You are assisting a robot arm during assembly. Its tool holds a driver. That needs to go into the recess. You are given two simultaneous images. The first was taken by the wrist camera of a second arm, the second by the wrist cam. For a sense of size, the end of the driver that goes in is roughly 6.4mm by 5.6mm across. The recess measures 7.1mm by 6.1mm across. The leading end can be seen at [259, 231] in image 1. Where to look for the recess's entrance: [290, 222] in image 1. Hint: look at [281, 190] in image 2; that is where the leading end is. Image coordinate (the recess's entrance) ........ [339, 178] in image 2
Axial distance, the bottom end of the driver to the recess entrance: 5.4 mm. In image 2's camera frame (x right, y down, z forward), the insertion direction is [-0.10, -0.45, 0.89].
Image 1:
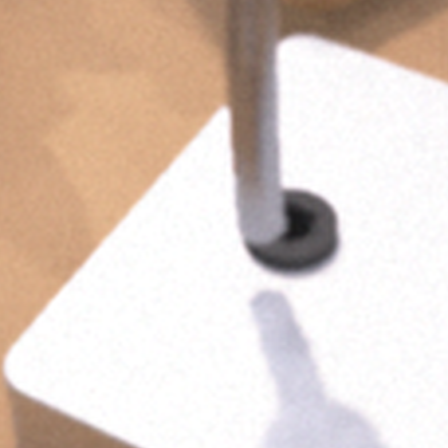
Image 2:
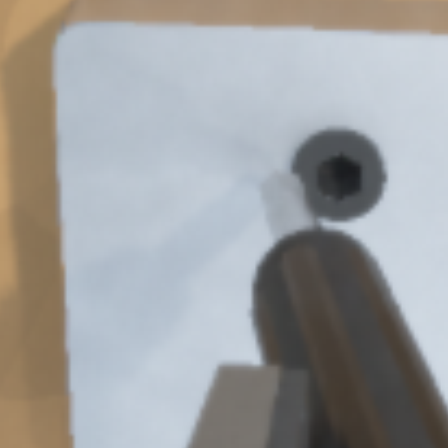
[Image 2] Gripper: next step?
Swing the driver's back end 6.4° to the left and 5.7° further from the camera, pivoting on its leading end. Roll it 18.8° clockwise, as seen from its back end. Shift the driver 8 mm to the right and 1 mm further from the camera. Then guide it straight in.
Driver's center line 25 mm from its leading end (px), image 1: [251, 61]
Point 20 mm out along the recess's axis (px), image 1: [293, 107]
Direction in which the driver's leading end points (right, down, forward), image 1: [0.02, 0.80, 0.59]
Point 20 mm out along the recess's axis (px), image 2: [343, 236]
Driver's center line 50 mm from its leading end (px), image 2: [328, 320]
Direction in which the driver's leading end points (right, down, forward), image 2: [-0.22, -0.36, 0.91]
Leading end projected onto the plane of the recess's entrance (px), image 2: [281, 176]
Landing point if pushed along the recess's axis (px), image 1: [258, 260]

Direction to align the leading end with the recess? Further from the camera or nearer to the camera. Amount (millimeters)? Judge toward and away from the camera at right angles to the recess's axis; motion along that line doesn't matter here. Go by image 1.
Further, 7 mm

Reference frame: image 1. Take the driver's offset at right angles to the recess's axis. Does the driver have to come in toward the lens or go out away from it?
out
